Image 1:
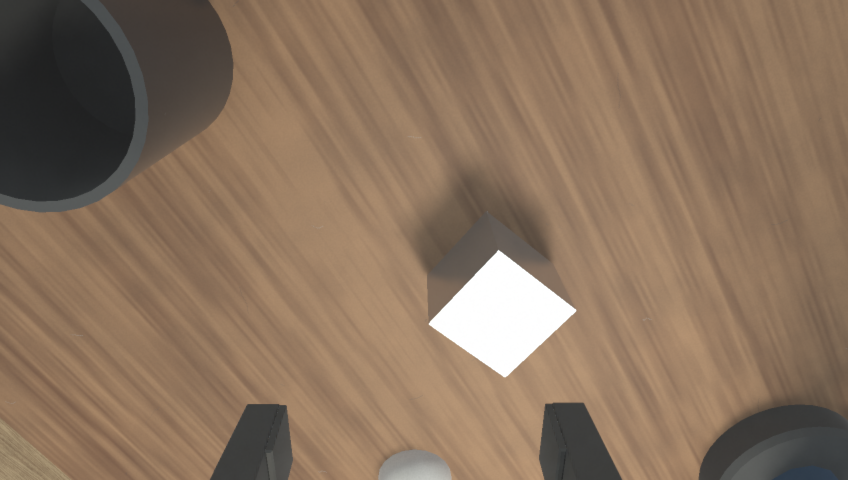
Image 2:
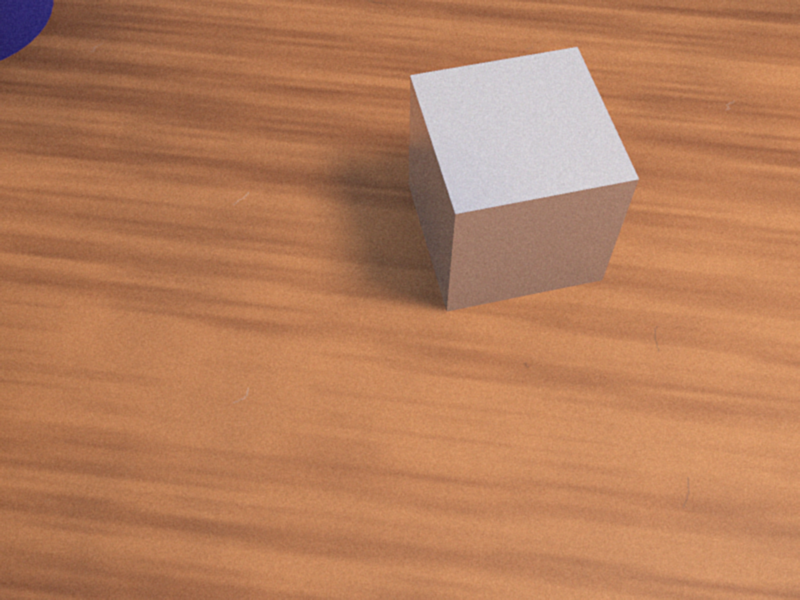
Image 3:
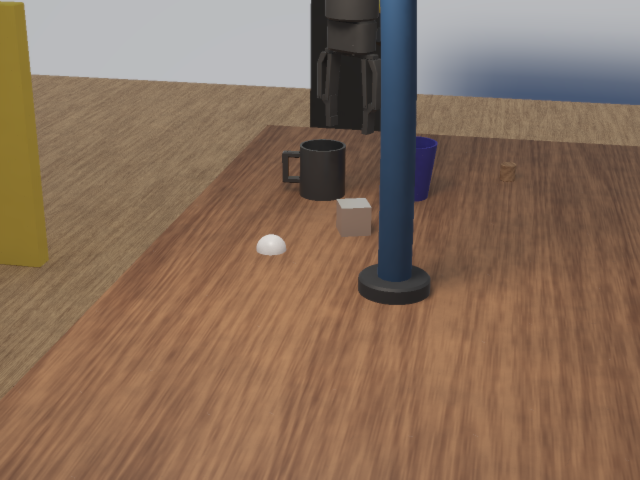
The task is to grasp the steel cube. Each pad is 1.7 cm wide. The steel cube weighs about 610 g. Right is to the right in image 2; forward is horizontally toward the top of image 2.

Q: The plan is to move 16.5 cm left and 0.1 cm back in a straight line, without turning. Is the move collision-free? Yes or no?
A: Yes
